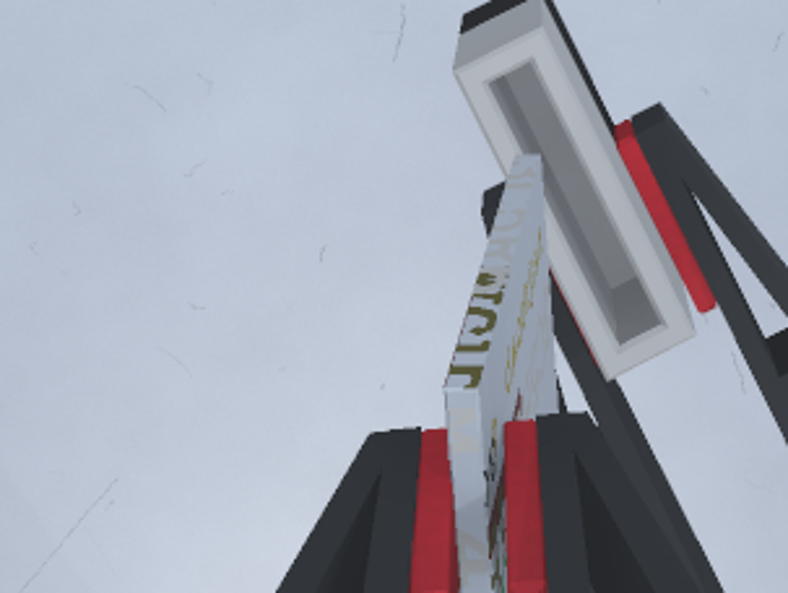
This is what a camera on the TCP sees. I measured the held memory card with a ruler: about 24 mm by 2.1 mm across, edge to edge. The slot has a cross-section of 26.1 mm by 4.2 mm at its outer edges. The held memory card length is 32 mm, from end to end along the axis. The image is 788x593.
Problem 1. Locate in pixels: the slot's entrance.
(574, 205)
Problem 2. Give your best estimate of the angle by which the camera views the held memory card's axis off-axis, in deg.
30.0
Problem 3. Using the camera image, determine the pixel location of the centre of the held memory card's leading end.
(538, 295)
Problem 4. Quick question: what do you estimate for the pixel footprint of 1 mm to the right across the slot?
11.3
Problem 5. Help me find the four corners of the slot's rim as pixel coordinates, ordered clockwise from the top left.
(487, 84), (530, 62), (661, 326), (619, 348)
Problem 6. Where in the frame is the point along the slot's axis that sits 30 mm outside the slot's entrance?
(588, 357)
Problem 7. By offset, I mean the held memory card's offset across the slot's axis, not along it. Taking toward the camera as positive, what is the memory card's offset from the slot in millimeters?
-3.1 mm
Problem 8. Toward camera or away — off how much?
3.1 mm away from the camera.
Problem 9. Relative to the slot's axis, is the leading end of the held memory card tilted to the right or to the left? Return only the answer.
right
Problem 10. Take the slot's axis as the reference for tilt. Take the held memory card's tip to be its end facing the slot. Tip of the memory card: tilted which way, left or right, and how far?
7.6° to the right
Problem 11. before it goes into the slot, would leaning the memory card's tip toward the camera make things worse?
yes
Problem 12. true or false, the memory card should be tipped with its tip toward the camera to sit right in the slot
false
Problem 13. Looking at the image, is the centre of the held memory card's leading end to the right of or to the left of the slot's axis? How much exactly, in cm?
0.35 cm left
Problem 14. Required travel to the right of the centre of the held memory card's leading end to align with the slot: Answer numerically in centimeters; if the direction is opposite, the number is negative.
0.35
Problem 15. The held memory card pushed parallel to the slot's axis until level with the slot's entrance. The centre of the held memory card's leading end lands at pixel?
(537, 243)
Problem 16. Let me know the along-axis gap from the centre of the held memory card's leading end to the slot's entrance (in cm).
1.12
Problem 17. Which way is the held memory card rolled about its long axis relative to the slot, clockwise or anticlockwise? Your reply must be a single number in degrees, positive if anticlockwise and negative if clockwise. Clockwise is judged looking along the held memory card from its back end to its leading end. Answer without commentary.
-23.0
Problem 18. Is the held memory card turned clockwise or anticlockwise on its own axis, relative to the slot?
clockwise
